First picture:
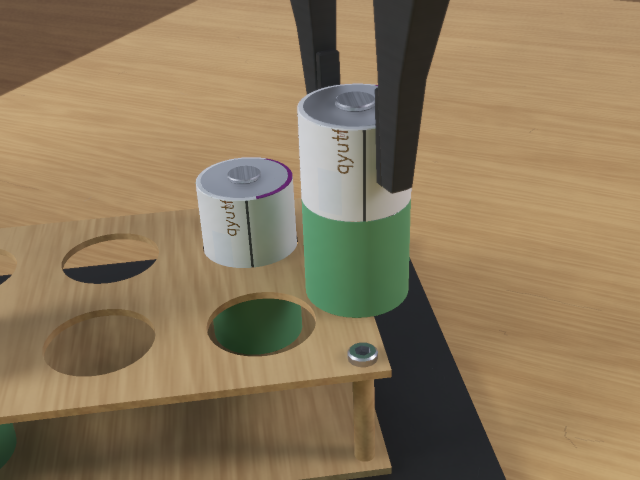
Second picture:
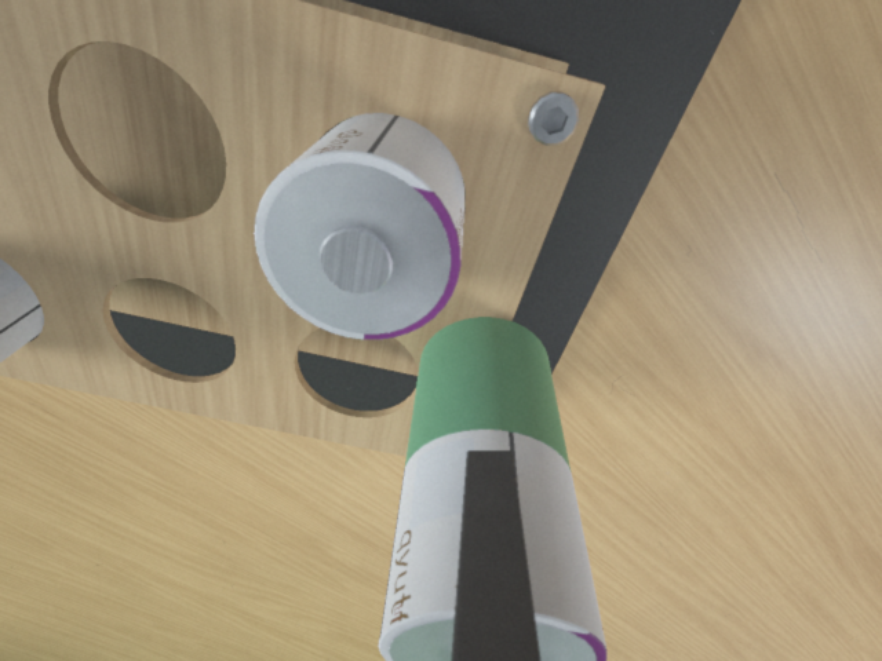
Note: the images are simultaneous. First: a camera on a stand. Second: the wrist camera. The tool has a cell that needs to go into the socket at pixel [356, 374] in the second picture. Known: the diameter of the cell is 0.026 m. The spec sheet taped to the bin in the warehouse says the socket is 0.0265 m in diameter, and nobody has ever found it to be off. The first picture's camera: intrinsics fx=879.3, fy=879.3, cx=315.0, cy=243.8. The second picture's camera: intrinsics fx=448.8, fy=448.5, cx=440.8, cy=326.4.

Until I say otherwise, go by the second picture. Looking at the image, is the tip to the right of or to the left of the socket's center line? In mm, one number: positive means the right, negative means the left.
26

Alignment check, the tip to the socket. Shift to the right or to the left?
left

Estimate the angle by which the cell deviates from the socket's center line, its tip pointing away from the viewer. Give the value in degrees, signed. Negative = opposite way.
-1

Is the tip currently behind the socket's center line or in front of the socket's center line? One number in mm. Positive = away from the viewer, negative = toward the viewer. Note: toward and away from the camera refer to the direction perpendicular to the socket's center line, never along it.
-7

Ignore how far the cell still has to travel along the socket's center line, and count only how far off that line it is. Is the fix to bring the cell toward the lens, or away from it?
Away from the lens, 7 mm.

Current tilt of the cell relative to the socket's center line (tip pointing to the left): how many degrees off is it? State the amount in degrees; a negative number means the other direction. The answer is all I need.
0
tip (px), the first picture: [356, 288]
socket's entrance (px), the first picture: [261, 322]
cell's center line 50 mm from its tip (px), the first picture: [355, 104]
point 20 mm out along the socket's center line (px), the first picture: [254, 251]
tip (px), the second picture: [483, 367]
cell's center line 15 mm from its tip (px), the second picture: [484, 424]
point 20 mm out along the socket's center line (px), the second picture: [332, 449]
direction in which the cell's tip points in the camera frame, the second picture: [0.06, -0.60, 0.80]
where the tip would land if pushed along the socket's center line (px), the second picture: [483, 366]
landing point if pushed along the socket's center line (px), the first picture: [356, 289]

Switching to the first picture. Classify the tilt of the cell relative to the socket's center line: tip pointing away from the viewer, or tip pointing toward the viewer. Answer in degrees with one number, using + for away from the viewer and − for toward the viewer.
1

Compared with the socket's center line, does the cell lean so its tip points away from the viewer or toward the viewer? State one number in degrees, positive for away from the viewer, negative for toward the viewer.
1
